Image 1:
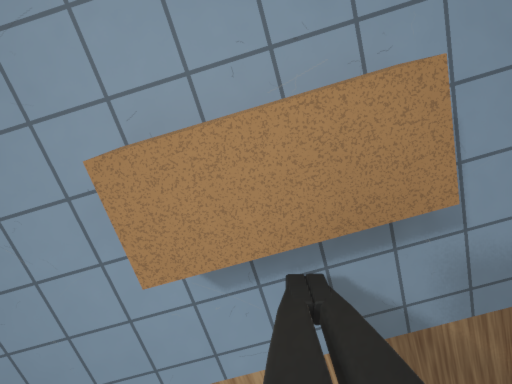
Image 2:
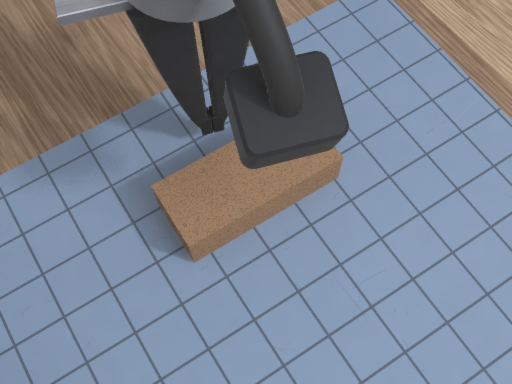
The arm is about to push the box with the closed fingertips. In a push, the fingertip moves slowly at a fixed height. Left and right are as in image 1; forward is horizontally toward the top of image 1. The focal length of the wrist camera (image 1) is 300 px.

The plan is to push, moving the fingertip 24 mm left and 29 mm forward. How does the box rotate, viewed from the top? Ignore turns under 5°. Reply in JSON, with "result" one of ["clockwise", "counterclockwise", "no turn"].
{"result": "clockwise"}

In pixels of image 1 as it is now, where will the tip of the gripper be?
[238, 210]
